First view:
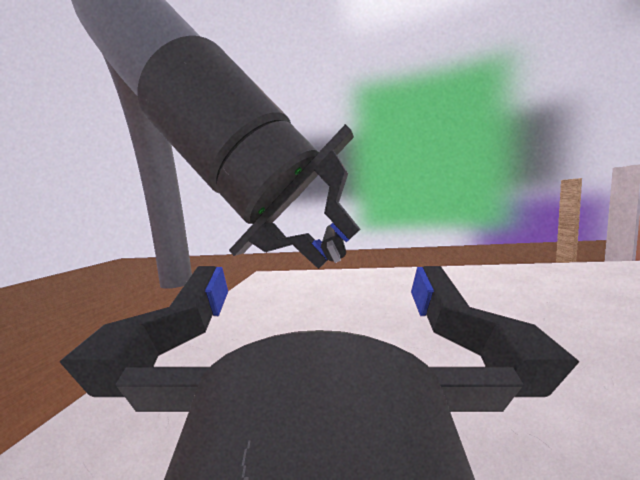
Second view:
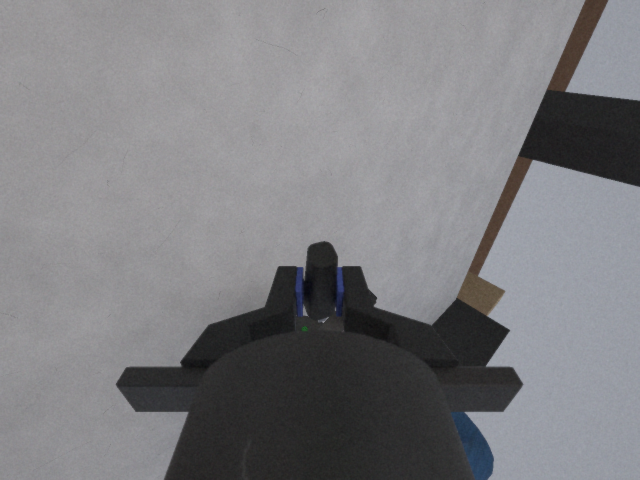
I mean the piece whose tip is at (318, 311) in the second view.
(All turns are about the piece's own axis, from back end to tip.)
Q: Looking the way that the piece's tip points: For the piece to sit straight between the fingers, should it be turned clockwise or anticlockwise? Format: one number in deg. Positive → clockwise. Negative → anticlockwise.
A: 20
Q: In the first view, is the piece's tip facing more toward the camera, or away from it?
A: toward
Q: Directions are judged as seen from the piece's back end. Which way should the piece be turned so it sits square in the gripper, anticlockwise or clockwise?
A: clockwise
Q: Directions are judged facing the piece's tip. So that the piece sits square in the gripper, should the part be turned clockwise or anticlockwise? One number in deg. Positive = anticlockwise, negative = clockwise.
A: 20
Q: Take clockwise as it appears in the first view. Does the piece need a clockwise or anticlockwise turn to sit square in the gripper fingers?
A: anticlockwise
